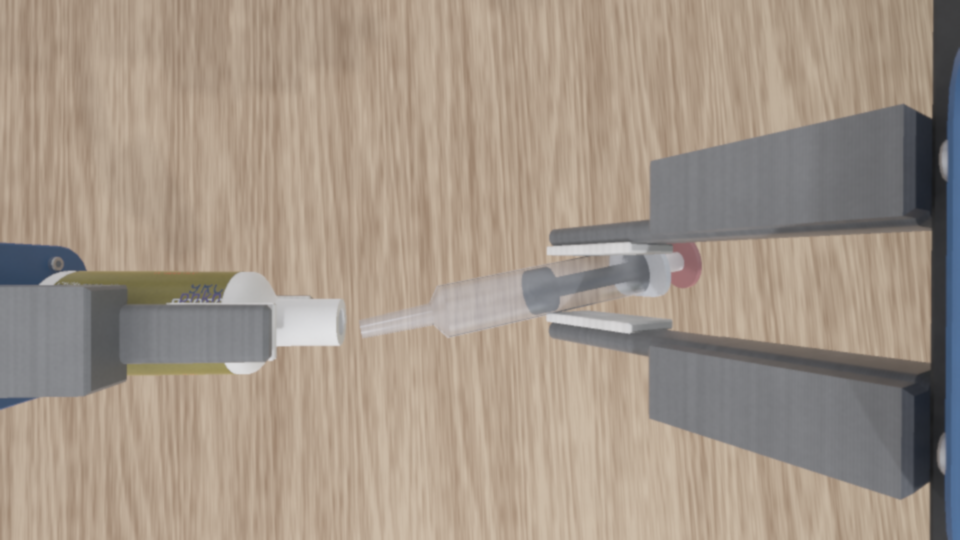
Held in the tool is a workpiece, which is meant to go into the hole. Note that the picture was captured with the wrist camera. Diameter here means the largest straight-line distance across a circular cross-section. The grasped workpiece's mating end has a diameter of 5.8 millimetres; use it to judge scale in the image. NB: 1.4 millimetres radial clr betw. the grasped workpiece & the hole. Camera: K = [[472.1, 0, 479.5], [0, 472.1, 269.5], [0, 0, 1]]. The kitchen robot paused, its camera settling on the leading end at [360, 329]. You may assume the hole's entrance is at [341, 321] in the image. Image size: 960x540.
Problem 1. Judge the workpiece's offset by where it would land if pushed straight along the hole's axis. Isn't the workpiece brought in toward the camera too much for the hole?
Yes

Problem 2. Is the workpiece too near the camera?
Yes
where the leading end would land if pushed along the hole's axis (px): [311, 329]
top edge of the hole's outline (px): [341, 308]

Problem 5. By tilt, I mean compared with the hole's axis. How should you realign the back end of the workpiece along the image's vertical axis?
Tilt it down
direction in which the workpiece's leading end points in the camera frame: [-0.95, 0.19, -0.26]

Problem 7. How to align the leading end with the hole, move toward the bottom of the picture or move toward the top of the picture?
up

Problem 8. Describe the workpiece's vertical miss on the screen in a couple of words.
Too far down
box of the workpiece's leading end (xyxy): [358, 320, 362, 338]
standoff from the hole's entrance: 12.1 mm
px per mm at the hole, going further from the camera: 0.7

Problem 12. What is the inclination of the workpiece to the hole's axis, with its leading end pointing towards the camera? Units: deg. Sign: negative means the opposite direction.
9.8

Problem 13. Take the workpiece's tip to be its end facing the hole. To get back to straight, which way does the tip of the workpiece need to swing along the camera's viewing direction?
Away from the camera
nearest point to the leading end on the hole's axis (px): [379, 321]
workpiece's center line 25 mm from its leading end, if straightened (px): [459, 328]
